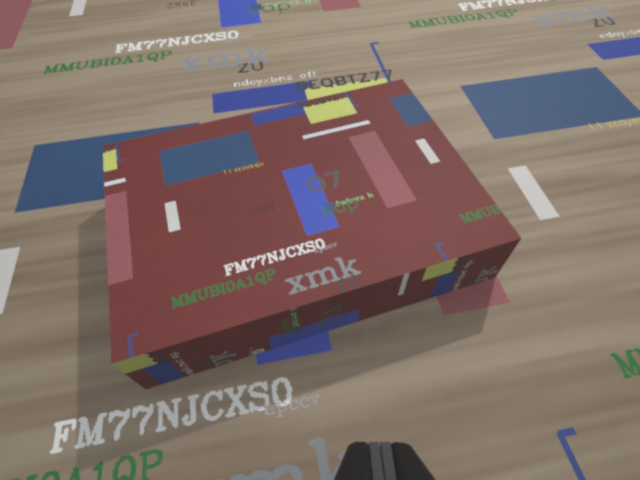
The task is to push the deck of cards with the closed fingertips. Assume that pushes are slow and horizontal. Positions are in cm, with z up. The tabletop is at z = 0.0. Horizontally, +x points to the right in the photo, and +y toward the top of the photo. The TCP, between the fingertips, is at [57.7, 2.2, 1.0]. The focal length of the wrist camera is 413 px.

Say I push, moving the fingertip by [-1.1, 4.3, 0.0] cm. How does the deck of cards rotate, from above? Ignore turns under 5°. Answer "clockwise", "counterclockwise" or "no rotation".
no rotation
